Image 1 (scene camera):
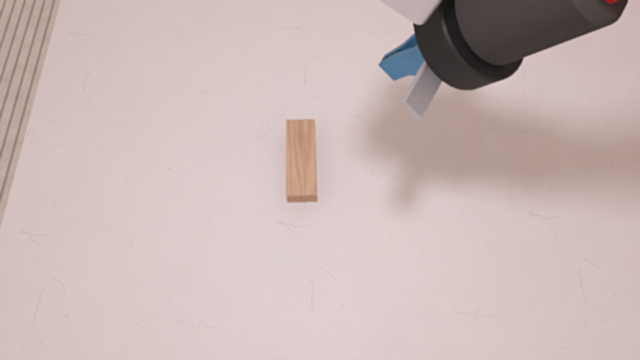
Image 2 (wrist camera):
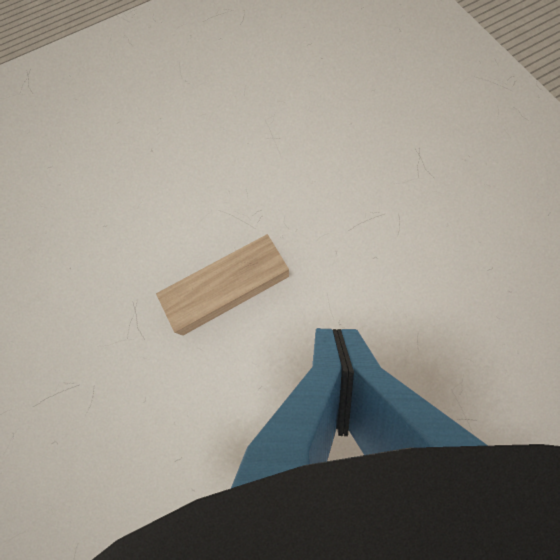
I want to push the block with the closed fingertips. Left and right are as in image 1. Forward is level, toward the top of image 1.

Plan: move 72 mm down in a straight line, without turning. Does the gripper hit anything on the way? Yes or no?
No
